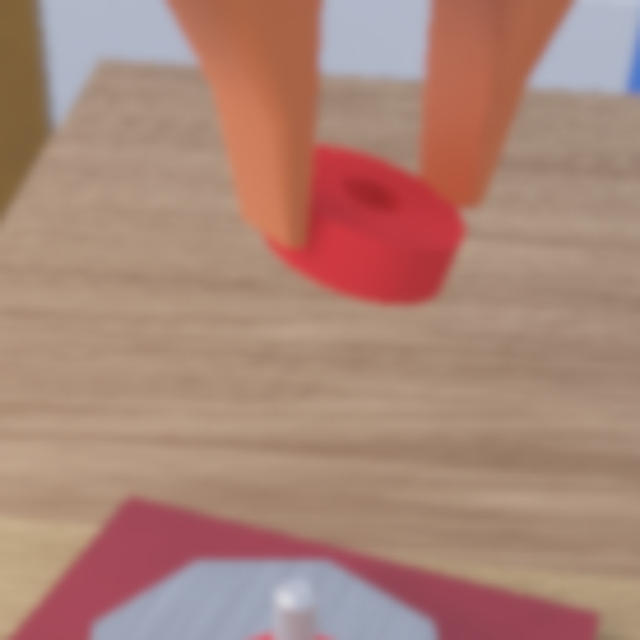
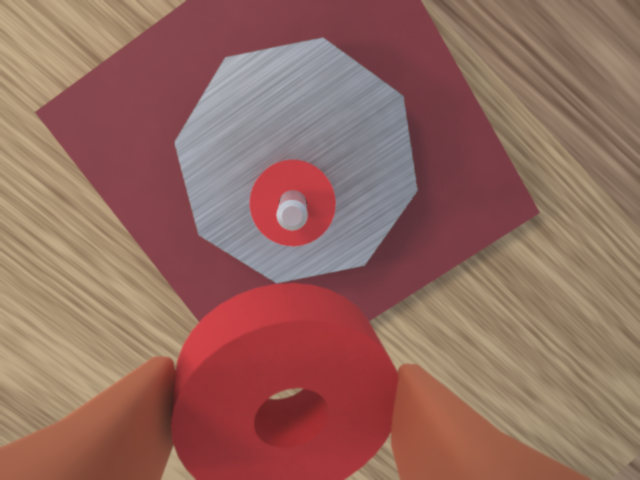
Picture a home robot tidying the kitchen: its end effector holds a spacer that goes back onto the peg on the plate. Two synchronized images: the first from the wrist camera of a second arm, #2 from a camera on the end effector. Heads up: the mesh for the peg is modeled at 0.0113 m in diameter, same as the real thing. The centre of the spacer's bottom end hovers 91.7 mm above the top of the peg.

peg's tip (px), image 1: (297,588)
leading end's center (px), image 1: (352,252)
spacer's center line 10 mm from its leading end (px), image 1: (370,202)
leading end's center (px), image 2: (281,372)
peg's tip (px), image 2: (292,216)
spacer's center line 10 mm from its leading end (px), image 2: (290,412)
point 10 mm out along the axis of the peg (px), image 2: (291,220)
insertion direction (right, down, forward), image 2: [-0.04, -0.22, 0.98]
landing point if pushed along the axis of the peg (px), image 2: (289,251)
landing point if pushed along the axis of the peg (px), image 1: (325,619)
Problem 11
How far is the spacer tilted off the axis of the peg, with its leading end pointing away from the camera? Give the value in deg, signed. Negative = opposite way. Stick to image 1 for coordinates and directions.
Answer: 2
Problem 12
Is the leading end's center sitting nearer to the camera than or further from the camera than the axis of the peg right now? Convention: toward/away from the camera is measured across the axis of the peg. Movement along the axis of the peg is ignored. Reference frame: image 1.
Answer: nearer
